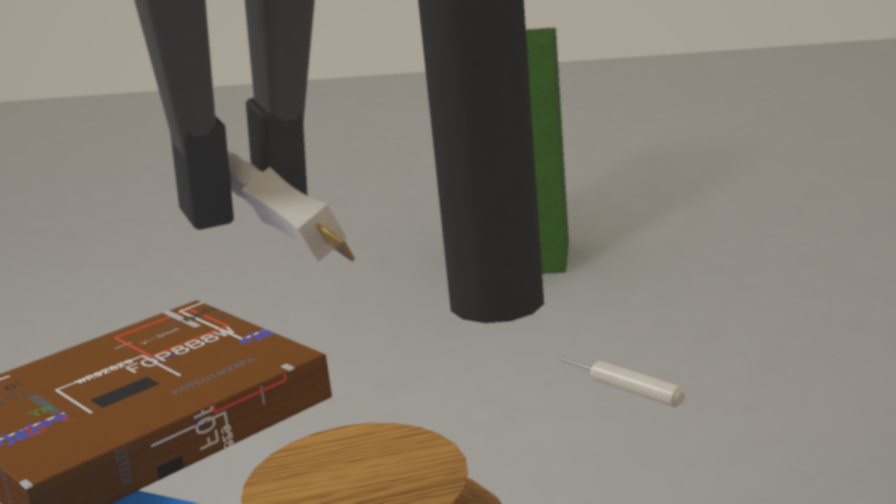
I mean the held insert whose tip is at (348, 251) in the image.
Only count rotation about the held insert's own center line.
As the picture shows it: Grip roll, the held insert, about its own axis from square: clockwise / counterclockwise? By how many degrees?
counterclockwise, 26 degrees
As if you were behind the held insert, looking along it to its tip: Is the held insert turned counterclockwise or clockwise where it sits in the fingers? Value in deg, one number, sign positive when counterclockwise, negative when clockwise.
-26
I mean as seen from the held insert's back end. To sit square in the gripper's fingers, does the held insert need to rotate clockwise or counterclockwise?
counterclockwise
